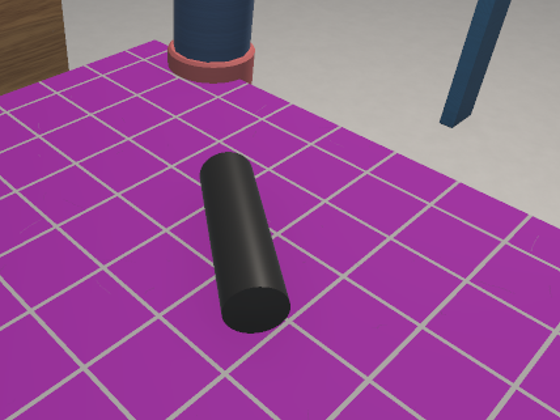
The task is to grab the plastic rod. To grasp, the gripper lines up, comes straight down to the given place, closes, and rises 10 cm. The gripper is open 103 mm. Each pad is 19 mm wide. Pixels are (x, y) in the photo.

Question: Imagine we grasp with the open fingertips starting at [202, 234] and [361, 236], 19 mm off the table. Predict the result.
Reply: It's held firmly, and lifts cleanly.
